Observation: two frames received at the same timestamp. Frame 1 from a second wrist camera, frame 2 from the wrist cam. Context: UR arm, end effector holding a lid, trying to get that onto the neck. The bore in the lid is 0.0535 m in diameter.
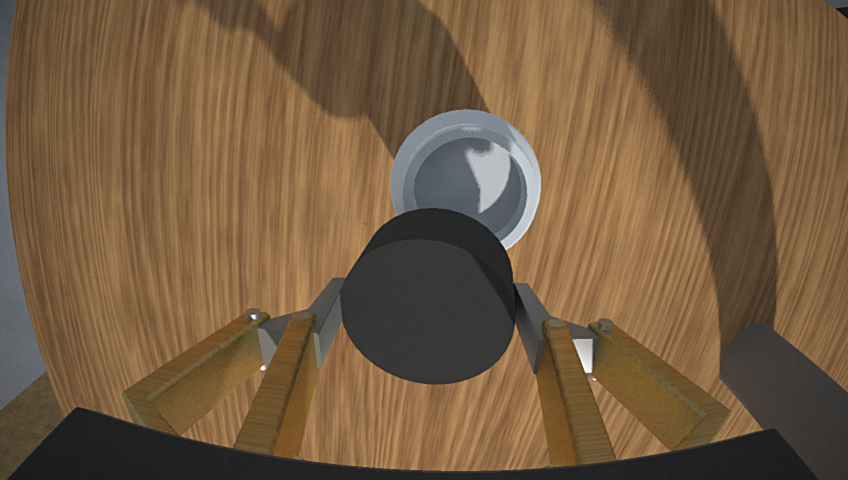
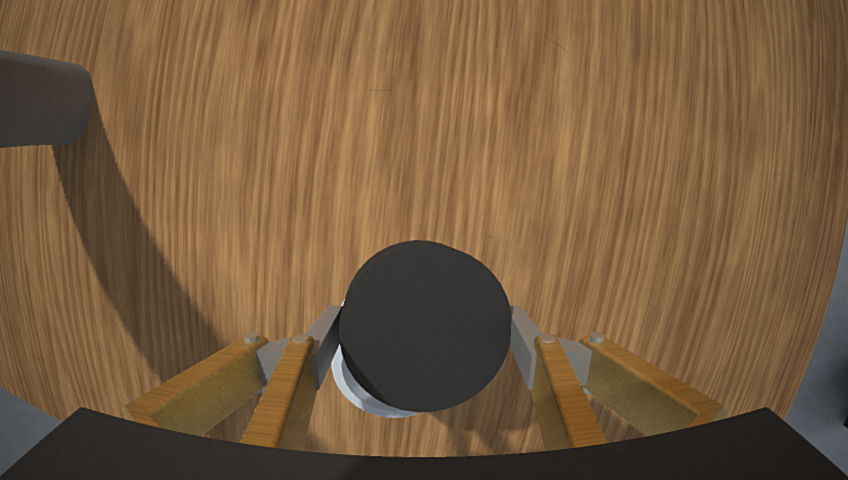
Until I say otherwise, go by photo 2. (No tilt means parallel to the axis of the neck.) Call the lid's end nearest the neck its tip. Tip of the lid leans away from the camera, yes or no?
Yes

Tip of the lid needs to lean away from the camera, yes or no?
No

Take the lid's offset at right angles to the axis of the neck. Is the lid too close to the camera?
Yes.

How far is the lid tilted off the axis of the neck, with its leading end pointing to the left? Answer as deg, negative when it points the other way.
+6.7
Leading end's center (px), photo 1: (436, 279)
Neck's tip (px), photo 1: (470, 195)
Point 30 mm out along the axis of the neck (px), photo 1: (478, 214)
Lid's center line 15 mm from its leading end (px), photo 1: (430, 301)
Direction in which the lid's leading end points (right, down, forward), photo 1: [0.16, -0.42, 0.89]
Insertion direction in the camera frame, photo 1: [0.03, -0.30, 0.95]
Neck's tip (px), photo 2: (391, 370)
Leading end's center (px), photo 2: (418, 314)
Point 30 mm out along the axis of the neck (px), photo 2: (385, 409)
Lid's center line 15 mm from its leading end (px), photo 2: (423, 324)
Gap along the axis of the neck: 10 mm
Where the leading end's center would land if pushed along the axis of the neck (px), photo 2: (418, 305)
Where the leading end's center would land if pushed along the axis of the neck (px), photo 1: (436, 270)
